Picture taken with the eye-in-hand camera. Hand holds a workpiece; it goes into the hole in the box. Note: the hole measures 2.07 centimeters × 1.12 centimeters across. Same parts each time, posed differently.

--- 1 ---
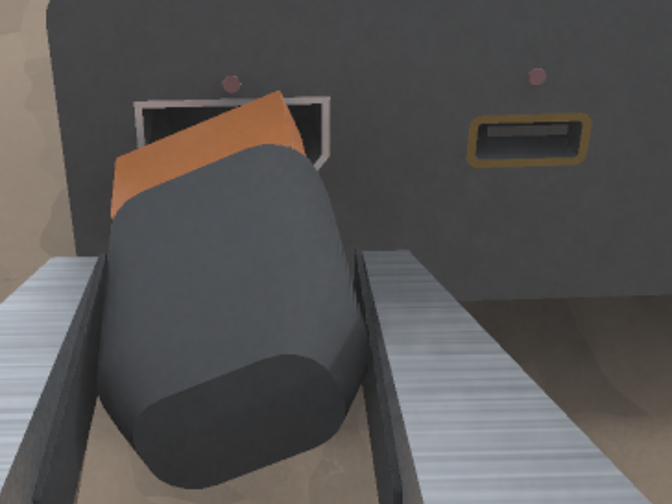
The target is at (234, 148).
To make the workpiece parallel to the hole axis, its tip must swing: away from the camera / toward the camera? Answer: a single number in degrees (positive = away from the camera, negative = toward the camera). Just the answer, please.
-1
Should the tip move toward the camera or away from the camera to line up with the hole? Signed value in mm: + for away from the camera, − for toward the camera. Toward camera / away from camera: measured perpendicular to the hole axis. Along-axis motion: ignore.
-0.2
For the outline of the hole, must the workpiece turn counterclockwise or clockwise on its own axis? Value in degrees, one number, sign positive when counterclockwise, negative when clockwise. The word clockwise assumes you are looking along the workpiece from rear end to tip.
-22
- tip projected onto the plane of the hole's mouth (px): (216, 149)
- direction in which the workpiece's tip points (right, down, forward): [-0.10, -0.46, 0.88]

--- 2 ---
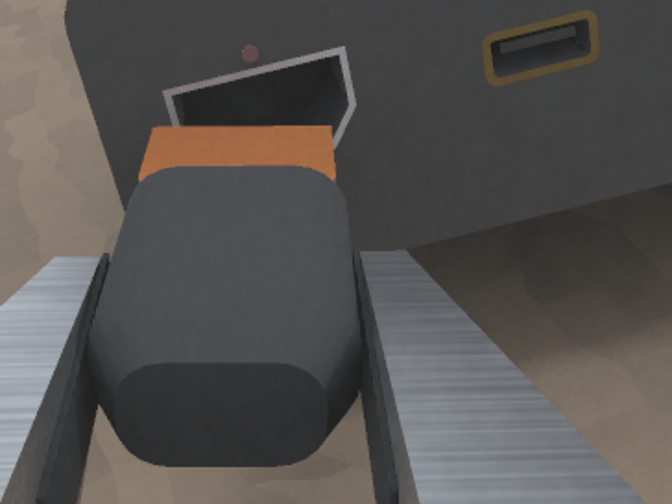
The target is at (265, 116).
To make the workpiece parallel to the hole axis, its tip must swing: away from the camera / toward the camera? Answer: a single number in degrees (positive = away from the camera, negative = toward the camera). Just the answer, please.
0
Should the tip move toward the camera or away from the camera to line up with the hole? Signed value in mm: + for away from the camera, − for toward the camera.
-2.2
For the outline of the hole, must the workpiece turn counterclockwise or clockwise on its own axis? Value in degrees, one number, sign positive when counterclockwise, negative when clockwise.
+12
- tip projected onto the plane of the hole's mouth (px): (238, 139)
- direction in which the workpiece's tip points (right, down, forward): [0.00, -0.43, 0.90]

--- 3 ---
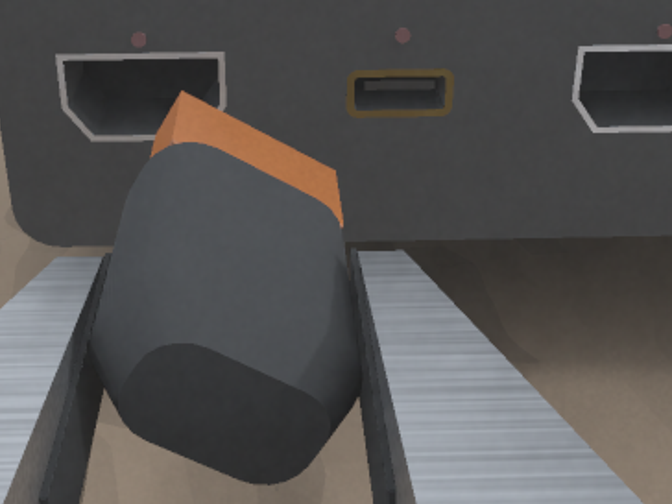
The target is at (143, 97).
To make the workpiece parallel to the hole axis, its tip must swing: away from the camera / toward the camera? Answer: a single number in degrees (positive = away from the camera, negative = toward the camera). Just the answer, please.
0
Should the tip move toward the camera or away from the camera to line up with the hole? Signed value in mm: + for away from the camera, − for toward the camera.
+3.0
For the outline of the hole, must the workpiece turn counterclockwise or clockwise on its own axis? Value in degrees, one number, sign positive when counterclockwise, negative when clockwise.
+31
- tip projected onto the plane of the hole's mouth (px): (241, 93)
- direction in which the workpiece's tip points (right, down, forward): [-0.02, -0.43, 0.90]

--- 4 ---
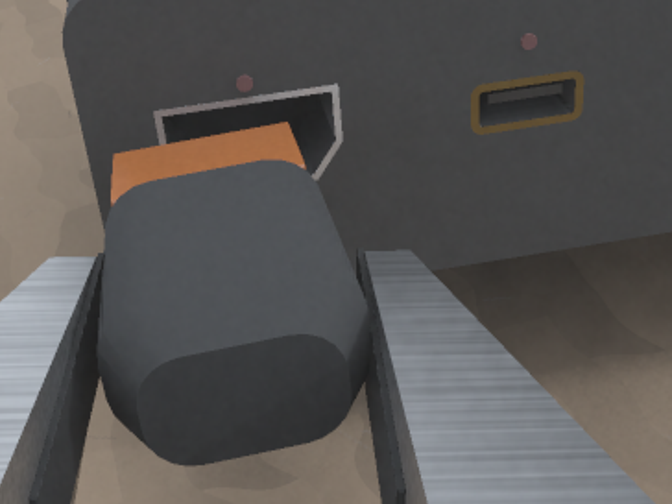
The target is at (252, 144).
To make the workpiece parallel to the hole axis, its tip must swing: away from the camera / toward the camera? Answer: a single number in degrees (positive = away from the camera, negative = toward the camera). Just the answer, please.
-6
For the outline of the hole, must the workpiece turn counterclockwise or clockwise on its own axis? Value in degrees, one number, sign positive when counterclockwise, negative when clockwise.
-2
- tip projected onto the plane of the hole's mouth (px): (205, 149)
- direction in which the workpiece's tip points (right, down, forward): [-0.14, -0.37, 0.92]

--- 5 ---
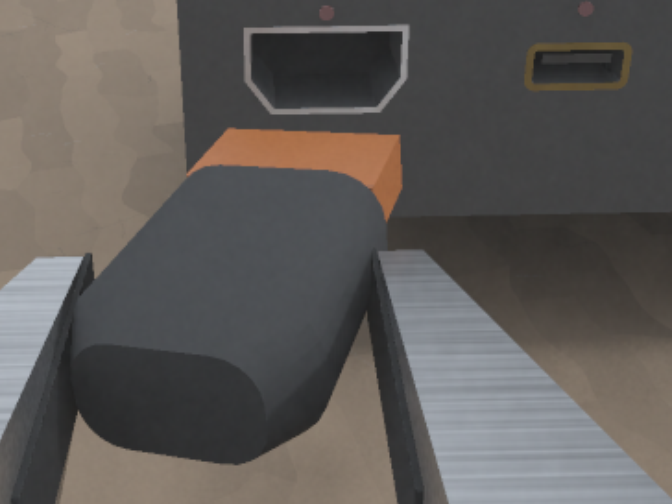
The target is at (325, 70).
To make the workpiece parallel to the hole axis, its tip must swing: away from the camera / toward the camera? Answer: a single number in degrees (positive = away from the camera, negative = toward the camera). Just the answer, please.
-4
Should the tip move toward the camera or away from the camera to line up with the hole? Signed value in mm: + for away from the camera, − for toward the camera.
-2.0
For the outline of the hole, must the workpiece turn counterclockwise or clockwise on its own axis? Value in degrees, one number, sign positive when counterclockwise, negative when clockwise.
-5
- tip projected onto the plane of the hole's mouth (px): (306, 86)
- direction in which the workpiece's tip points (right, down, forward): [0.30, -0.40, 0.87]

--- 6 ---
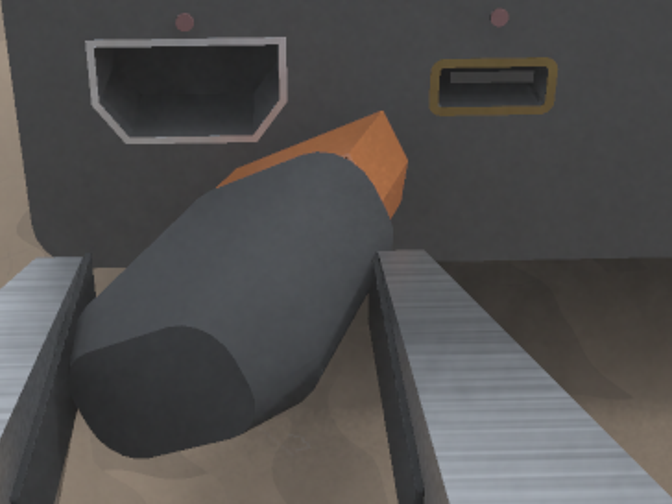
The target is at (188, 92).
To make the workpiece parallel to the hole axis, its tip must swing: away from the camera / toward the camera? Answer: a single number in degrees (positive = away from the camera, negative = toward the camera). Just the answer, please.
-2
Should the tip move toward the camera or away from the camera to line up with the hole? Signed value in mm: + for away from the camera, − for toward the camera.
-9.0
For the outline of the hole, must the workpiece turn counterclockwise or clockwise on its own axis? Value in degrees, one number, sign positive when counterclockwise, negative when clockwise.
-29
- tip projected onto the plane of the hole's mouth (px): (325, 163)
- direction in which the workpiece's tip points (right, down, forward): [0.35, -0.36, 0.86]

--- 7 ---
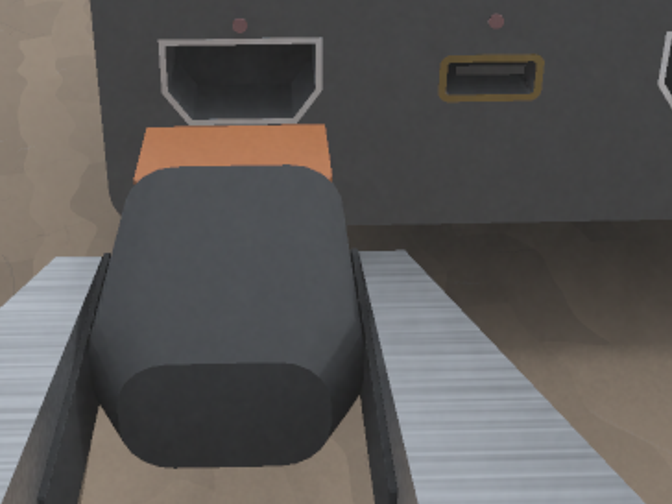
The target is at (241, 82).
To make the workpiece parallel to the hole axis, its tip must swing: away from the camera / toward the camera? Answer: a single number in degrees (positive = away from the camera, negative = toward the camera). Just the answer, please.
0
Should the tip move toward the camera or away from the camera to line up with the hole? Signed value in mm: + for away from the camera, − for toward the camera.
0.0
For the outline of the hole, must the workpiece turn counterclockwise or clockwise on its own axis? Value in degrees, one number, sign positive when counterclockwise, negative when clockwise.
0
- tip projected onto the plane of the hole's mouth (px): (241, 82)
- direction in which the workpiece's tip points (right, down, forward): [-0.02, -0.43, 0.90]
